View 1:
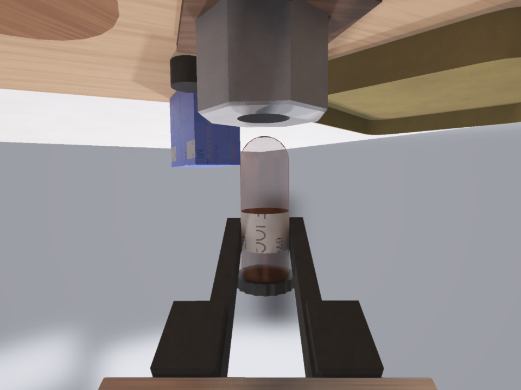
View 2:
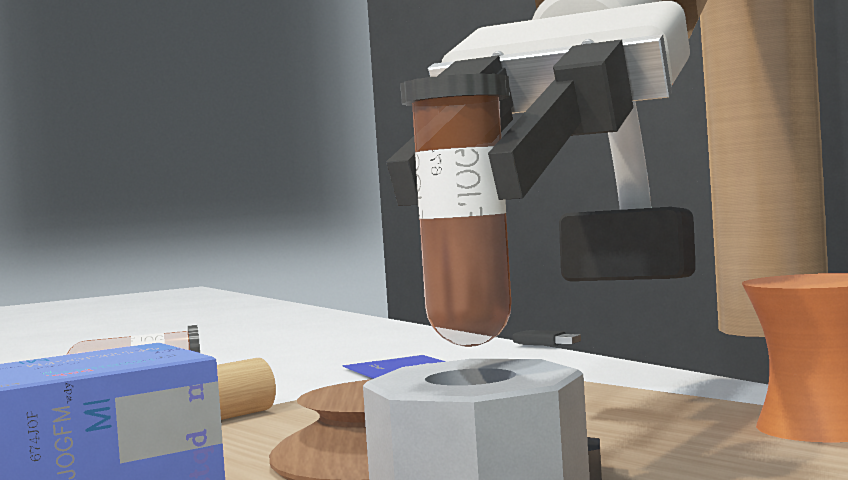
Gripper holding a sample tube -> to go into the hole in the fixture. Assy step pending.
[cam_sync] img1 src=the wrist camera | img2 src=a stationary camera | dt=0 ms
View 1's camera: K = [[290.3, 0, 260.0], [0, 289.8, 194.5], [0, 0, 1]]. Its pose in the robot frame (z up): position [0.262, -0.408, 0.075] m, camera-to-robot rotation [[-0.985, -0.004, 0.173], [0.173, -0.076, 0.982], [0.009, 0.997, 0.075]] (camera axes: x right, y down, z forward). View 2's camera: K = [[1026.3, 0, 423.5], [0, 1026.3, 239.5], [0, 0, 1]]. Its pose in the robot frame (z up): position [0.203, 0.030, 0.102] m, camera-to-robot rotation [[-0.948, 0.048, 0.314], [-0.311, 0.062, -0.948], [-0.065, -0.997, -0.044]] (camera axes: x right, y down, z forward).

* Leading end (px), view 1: x=264, y=136
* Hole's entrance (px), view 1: x=263, y=118
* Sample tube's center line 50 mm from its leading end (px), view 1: x=265, y=232
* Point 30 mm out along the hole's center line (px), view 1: x=263, y=177
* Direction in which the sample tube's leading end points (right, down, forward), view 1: [-0.01, -1.00, -0.08]
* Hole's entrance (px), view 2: x=470, y=376
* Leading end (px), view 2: x=470, y=345
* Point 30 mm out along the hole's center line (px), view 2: x=463, y=275
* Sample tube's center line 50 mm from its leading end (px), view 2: x=460, y=175
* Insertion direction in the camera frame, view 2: [0.06, 1.00, 0.04]
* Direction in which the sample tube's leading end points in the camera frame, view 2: [0.06, 1.00, 0.04]
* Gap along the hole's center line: 9.1 mm
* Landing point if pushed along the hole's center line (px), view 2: x=472, y=376
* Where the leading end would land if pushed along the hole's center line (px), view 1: x=264, y=118

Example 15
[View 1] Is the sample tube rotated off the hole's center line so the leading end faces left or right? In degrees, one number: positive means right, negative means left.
0

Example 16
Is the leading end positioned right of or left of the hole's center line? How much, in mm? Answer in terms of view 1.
Right, 0.4 mm

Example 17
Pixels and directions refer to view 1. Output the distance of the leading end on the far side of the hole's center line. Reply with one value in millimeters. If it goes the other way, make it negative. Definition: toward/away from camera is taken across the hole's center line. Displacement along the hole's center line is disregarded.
-0.8

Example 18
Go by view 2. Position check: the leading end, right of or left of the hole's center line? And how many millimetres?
Right, 0.8 mm
